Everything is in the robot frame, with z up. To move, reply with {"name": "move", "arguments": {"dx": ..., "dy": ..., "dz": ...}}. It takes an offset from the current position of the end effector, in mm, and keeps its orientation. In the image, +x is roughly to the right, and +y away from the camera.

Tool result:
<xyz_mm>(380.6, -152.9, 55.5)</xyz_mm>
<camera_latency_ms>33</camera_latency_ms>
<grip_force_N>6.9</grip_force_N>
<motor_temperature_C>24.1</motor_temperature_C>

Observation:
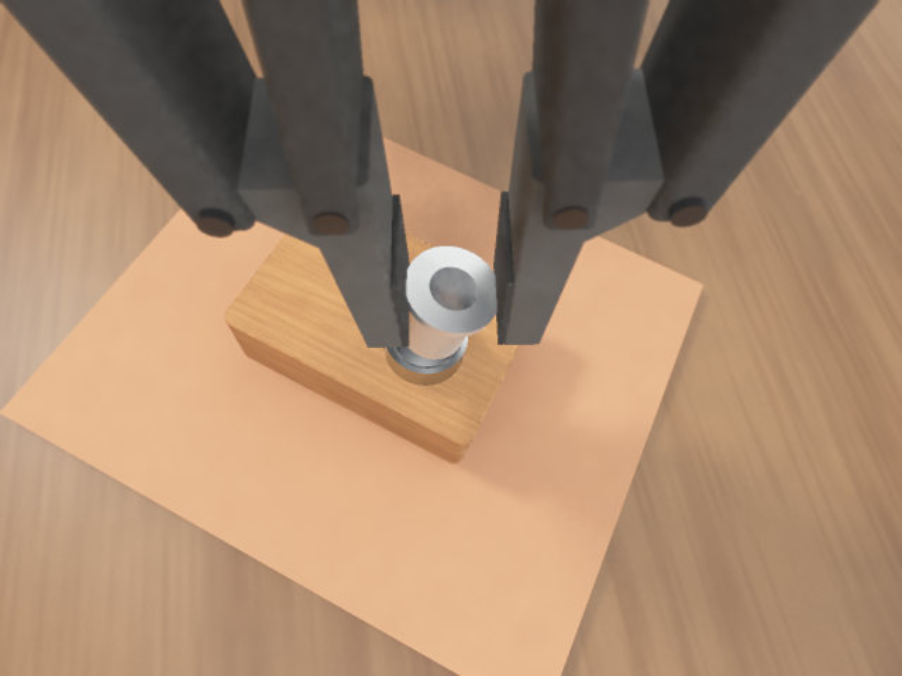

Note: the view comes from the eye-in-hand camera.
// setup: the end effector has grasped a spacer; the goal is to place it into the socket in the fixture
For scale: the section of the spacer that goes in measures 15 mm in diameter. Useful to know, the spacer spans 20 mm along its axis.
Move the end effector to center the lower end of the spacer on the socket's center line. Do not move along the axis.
{"name": "move", "arguments": {"dx": -1.3, "dy": 1.6, "dz": 0.0}}

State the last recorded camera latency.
33 ms

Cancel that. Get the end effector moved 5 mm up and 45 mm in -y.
{"name": "move", "arguments": {"dx": 0.0, "dy": -45.0, "dz": 5.0}}
